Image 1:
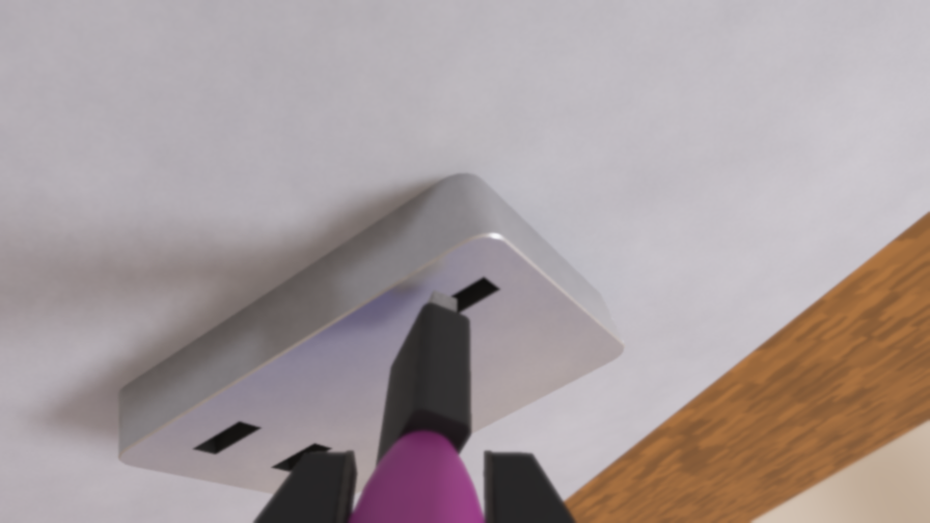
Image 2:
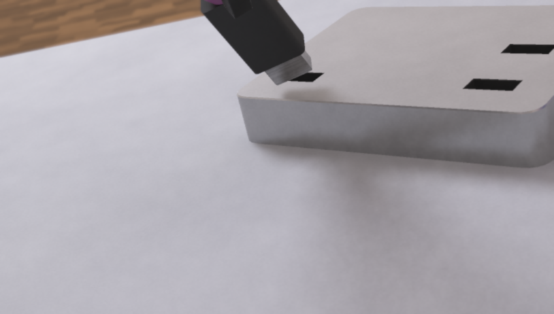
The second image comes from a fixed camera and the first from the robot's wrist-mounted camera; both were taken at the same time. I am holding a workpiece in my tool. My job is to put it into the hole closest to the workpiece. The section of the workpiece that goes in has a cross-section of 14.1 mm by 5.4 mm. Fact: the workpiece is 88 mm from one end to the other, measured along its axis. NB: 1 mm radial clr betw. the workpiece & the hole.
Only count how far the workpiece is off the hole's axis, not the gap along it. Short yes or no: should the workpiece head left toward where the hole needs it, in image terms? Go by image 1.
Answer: No
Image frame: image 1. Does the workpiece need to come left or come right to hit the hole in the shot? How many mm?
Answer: Right, 7.6 mm
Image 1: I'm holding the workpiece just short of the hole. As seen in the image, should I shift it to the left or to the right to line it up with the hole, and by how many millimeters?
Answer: To the right, 7.6 mm
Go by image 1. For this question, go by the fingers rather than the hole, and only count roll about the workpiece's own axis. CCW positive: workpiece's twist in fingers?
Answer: -25°
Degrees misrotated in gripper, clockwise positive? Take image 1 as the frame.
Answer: +25°
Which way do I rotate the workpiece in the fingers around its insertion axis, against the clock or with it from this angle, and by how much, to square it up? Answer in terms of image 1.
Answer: Against the clock, 25°
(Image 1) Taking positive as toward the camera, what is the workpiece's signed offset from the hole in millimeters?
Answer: +5.4 mm
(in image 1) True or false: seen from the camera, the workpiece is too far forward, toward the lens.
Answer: True
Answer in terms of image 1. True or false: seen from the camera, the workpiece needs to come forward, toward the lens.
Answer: False
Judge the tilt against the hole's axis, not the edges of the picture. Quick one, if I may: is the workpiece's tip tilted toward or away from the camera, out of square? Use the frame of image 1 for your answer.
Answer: Away
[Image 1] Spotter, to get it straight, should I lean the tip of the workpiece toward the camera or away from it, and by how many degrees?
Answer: Toward the camera, 29°
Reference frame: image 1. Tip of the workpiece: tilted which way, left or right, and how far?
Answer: 10° to the right
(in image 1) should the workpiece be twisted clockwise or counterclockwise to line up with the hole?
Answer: clockwise
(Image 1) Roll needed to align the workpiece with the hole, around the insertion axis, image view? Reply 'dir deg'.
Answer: cw 29
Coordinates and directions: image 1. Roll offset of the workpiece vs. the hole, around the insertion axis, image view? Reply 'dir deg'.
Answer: ccw 29
